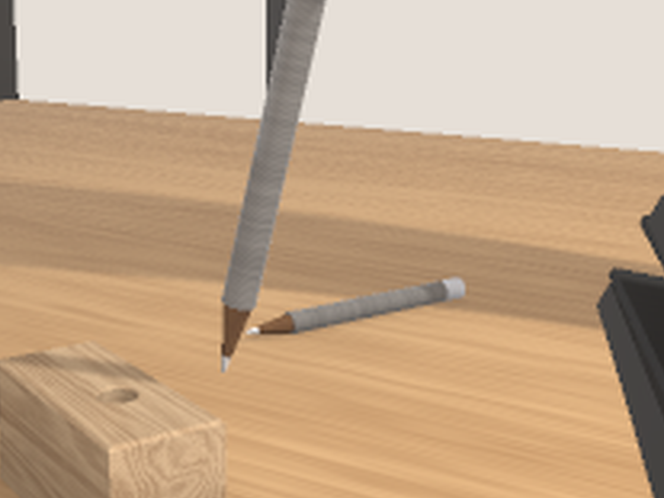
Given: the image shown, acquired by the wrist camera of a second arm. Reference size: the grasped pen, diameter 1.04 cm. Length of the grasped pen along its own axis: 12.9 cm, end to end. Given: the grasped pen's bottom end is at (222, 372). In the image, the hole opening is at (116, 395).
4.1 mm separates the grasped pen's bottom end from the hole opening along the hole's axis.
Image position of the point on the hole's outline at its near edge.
(115, 402)
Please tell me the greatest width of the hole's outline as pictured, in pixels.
42
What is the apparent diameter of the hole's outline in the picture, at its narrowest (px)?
16
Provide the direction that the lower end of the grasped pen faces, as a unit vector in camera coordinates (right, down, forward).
[-0.20, 0.94, 0.29]
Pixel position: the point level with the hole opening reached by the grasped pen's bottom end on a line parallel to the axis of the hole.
(223, 385)
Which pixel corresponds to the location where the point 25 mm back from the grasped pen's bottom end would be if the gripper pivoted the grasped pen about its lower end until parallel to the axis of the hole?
(222, 292)
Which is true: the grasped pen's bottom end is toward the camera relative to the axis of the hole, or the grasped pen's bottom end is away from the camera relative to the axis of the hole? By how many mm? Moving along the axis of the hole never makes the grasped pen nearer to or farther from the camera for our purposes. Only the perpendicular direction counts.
Hard to tell from this view: probably between 2 mm away and 13 mm away. I'd look again from closer, or from another side.
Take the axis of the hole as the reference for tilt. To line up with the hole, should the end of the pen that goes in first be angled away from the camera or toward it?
toward
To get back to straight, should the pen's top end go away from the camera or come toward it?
Away
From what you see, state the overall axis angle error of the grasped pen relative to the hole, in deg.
13
